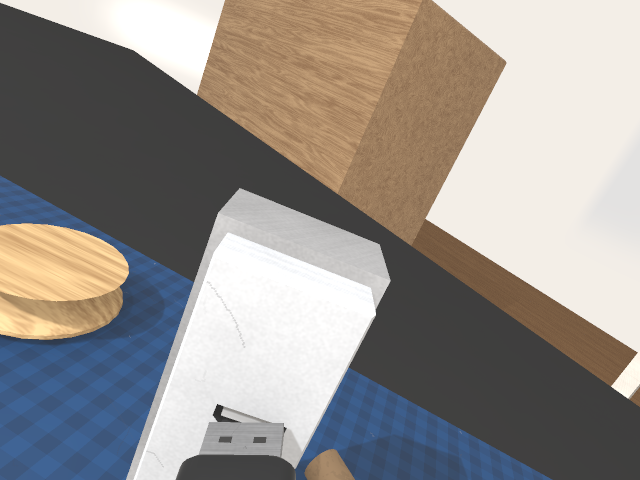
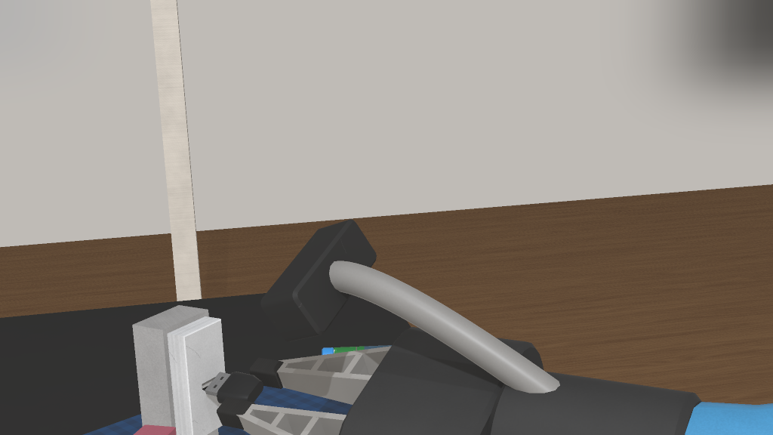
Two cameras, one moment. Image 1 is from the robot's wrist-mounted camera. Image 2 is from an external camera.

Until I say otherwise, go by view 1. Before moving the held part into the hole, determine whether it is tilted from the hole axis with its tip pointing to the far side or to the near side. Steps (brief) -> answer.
Tip at (247, 430)
10 mm back along its center line: (237, 477)
If it were straight, that would be at (236, 475)
The difference has a component of 1.7 px to the far side
At about 4.45 px/mm, that's 1.7 / 4.45 = 0.4 mm
Its back end leans asin(0.4 / 10) = 2° that way, so its tip points to the near side
=> Near side
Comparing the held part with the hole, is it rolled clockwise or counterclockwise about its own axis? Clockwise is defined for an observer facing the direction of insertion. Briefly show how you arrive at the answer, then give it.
Across its tip, its midline runs from (210, 430) to (284, 431)
Matched to the hole, that would run from (212, 419) to (281, 441)
So it's rolled about 22° counterclockwise
=> Counterclockwise
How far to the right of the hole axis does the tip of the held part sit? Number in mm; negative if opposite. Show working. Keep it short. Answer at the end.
Tip at (247, 430), hole at (248, 425)
Gap along the axis ≈ 1.4 mm
Pushed straight in, it lands at (248, 425)
Its miss has a component of 0.3 px right
Scale that way ≈ 5.2 px/mm
Offset = 0.3 / 5.2 = 0.1 mm
=> 0.1
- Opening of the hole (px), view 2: (210, 383)
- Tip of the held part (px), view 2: (213, 384)
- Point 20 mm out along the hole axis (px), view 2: (241, 389)
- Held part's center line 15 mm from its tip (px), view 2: (236, 389)
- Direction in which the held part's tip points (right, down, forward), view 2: [-0.88, -0.10, 0.46]
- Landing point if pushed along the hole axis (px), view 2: (211, 383)
